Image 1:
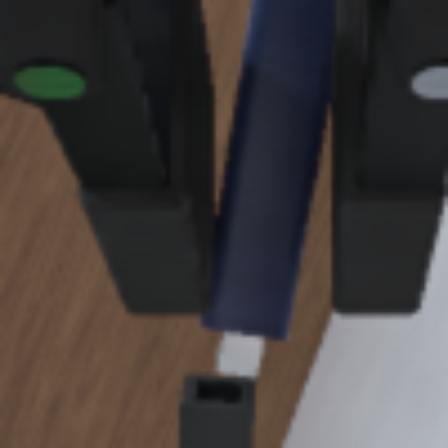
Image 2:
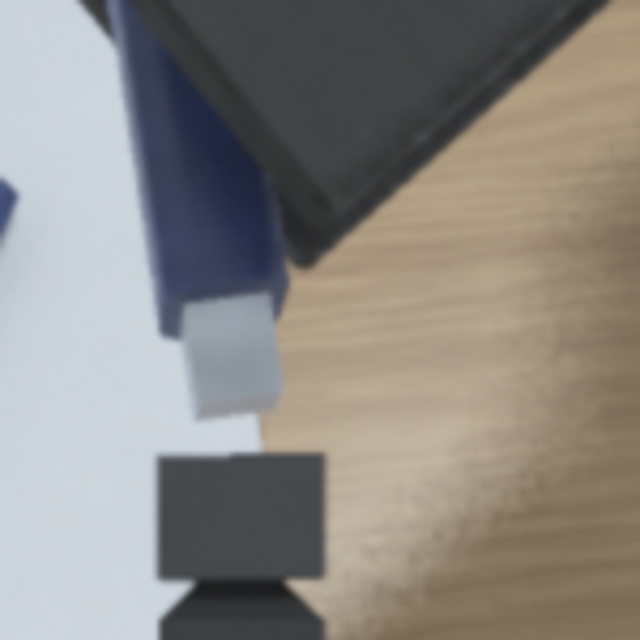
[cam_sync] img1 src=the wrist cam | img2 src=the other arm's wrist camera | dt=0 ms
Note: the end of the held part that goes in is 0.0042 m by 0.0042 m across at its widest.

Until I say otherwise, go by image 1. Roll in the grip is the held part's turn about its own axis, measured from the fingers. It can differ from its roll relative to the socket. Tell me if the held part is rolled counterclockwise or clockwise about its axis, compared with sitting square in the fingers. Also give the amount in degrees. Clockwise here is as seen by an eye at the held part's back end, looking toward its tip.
counterclockwise, 5.5°
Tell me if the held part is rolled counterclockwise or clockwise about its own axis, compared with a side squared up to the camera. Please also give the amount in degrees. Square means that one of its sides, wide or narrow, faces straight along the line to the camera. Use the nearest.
Hard to tell from this view: somewhere between 28.0° clockwise and 25.0° counterclockwise. I'd look again from closer, or from another side.
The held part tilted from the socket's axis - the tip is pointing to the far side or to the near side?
near side
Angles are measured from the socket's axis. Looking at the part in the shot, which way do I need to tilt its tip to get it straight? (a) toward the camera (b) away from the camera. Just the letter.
b
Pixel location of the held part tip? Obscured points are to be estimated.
[236, 369]
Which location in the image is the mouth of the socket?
[219, 391]
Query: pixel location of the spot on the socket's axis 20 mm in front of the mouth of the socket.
[227, 213]
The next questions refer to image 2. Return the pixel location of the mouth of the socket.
[239, 459]
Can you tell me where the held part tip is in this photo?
[237, 407]
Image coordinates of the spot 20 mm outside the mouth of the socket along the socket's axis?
[237, 21]
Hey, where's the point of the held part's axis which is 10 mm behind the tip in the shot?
[206, 202]
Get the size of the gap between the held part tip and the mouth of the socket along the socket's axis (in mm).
2.6 mm
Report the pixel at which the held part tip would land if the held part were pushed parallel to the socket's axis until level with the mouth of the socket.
[238, 462]
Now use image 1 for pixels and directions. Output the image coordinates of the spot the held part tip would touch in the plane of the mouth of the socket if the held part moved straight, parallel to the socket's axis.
[235, 391]
